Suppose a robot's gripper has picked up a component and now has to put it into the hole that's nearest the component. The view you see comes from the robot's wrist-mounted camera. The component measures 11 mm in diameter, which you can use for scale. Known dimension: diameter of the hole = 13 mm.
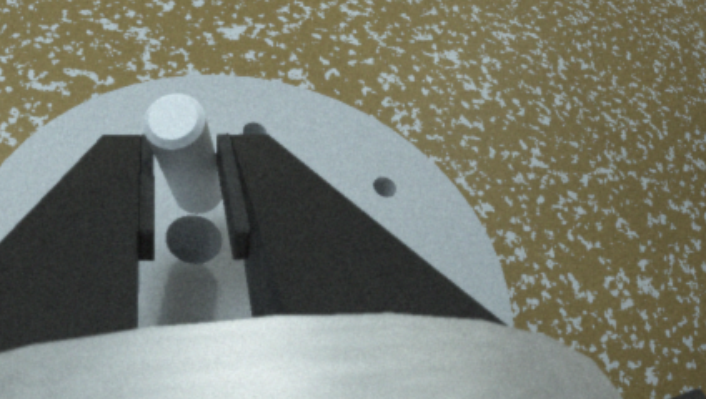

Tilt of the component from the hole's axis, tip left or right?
Right
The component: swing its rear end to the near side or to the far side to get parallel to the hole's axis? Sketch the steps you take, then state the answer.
Tip at (199, 192)
30 mm back along its center line: (176, 128)
If it were straight, that would be at (223, 100)
The difference has a component of 32.4 px to the near side
At about 4.15 px/mm, that's 32.4 / 4.15 = 7.8 mm
Its rear end leans asin(7.8 / 30) = 15° that way, so its tip points to the far side
Answer: Far side
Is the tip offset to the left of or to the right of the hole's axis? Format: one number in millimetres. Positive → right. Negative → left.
-1.6
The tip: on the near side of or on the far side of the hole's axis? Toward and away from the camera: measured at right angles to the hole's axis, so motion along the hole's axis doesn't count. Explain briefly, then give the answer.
Tip at (199, 192), hole at (194, 239)
Gap along the axis ≈ 12.1 mm
Pushed straight in, it lands at (191, 221)
Its miss has a component of 16.5 px to the far side
Scale that way ≈ 3.68 px/mm
Offset = 16.5 / 3.68 = 4.5 mm
Answer: Far side
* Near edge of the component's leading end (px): (195, 210)
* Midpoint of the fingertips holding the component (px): (185, 146)
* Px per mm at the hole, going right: 4.4
